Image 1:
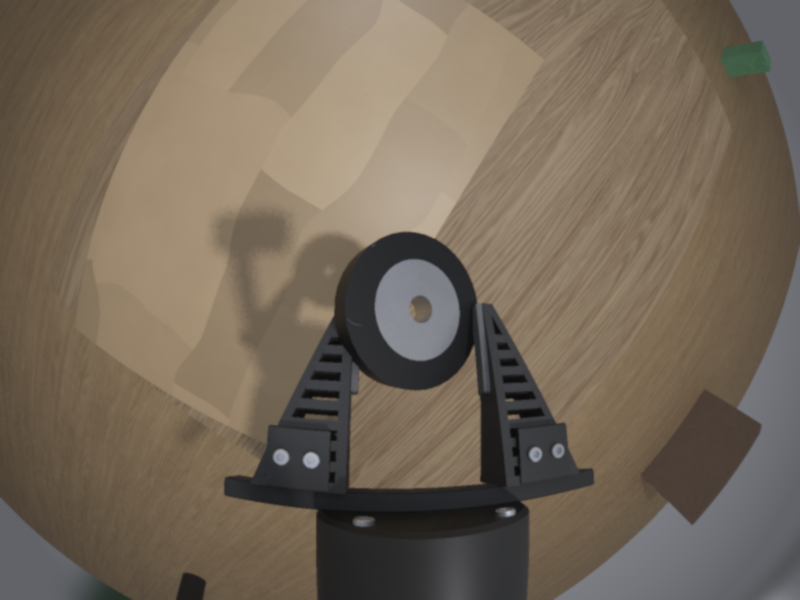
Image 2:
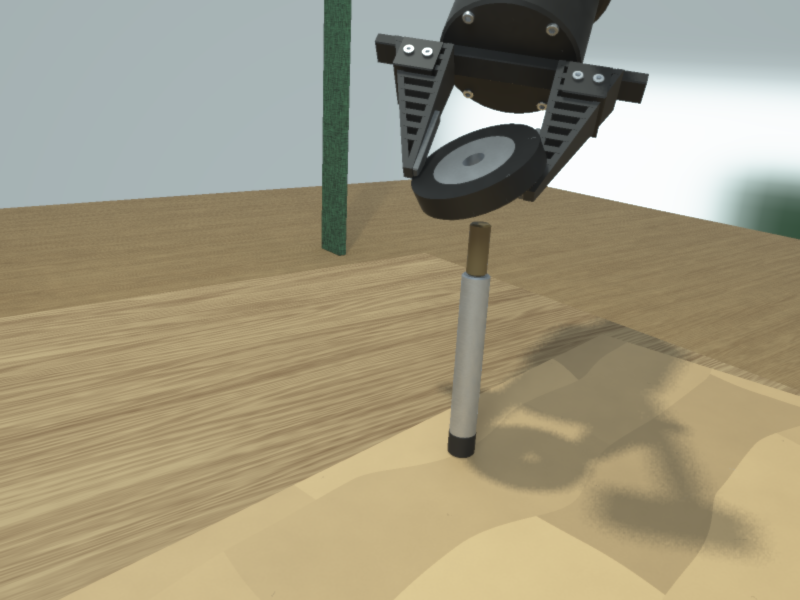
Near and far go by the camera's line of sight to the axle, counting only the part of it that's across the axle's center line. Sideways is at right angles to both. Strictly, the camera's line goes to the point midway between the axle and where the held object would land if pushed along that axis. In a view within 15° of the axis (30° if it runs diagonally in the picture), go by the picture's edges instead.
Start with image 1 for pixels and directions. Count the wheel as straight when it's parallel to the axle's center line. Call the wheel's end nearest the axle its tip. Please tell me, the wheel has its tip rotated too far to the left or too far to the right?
Too far to the left.
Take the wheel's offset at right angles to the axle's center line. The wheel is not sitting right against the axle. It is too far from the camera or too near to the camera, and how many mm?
Too near to the camera, by 0.8 mm.
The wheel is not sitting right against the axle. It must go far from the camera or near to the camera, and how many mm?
Far from the camera, by 0.8 mm.
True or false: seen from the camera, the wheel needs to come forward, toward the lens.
False
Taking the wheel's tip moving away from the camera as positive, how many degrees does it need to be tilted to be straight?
-8°
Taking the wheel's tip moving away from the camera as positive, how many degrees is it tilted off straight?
8°
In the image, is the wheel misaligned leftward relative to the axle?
No
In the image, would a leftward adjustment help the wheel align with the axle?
Yes
